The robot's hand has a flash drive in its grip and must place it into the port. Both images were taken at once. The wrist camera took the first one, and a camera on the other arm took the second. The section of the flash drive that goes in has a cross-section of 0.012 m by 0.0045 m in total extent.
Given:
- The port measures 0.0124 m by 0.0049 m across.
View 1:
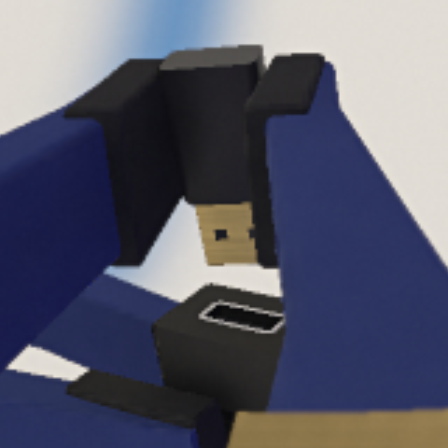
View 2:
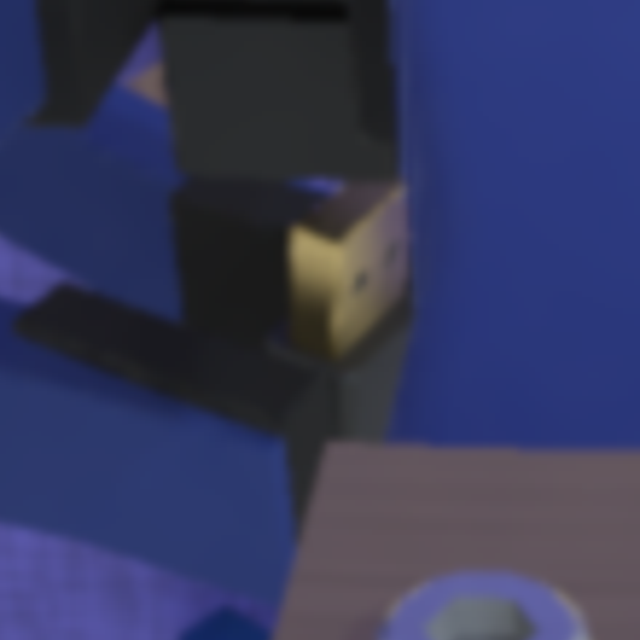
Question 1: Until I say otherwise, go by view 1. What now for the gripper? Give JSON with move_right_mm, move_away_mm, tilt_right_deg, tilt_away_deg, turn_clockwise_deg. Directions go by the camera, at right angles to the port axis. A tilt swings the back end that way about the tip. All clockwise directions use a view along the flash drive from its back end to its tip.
{"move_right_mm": -1.4, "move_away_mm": -2.2, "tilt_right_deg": 4, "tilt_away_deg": 6, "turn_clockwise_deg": 21}
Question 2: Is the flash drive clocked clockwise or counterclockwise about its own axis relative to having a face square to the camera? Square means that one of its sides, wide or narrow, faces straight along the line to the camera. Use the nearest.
clockwise
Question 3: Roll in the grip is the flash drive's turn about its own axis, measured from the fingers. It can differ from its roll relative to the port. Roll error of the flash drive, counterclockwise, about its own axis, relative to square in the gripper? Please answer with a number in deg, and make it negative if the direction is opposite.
0
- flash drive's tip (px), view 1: [246, 257]
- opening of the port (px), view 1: [243, 317]
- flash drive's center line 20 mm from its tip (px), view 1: [225, 143]
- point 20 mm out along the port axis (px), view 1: [231, 202]
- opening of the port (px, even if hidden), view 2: [313, 97]
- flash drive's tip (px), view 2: [354, 201]
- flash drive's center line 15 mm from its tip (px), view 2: [346, 346]
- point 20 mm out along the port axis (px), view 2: [334, 303]
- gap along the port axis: 9.6 mm
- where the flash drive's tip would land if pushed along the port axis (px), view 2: [345, 98]
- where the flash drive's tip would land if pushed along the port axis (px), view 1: [251, 310]
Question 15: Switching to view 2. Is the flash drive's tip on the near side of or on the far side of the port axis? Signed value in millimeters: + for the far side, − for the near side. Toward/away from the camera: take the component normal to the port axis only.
-0.6
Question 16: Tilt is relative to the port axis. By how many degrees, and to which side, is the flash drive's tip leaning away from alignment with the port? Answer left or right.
7 degrees, right
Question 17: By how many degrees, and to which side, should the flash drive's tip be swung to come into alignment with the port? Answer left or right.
7 degrees, left
